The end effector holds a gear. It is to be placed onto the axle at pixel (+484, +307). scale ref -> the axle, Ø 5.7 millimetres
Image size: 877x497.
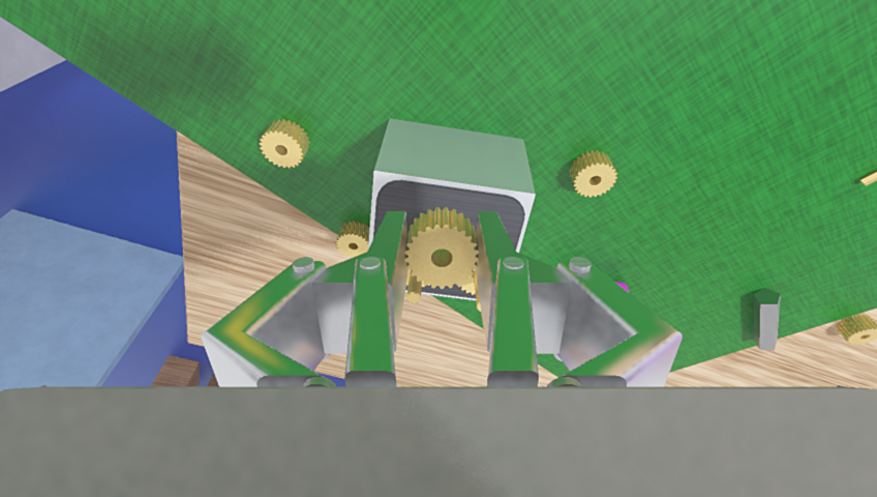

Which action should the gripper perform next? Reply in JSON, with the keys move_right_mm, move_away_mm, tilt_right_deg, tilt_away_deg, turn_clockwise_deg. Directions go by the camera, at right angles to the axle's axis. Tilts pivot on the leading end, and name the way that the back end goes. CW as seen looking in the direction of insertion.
{"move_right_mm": 12.9, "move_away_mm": 39.7, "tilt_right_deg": 0, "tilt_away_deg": 0, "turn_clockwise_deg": 0}
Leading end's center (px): (441, 238)
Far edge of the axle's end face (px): (484, 311)
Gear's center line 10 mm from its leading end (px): (441, 253)
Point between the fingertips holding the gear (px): (441, 241)
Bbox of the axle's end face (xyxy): [478, 302, 490, 311]
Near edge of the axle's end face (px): (483, 302)
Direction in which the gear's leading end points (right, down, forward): [0.00, -0.47, 0.88]
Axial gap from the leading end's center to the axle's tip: 12.4 mm
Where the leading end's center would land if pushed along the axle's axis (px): (441, 222)
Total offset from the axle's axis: 41.7 mm
